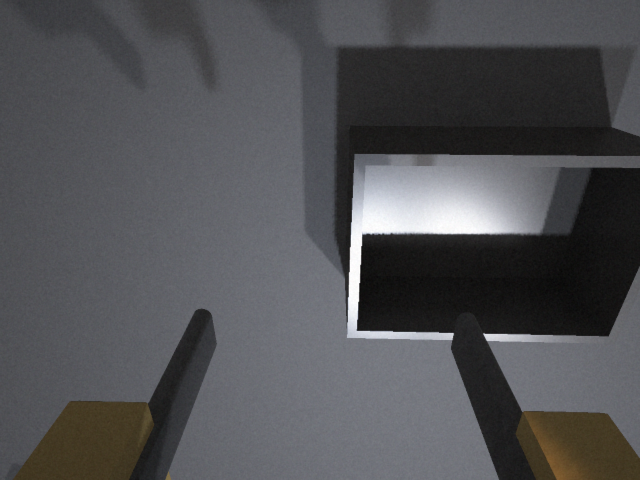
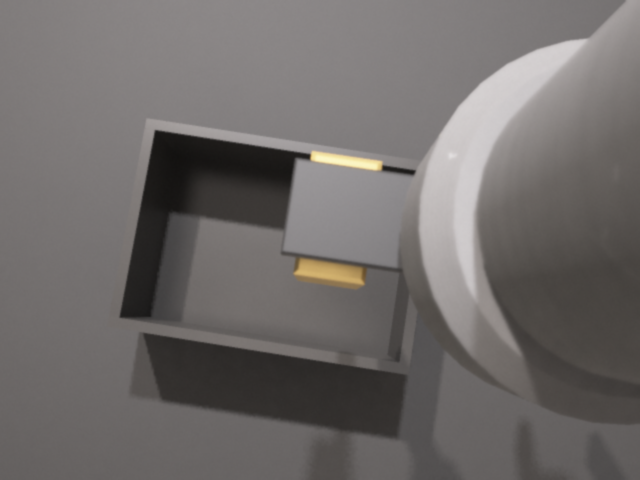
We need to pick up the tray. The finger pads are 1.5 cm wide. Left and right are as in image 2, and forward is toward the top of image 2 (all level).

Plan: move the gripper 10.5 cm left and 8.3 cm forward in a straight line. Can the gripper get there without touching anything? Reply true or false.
true
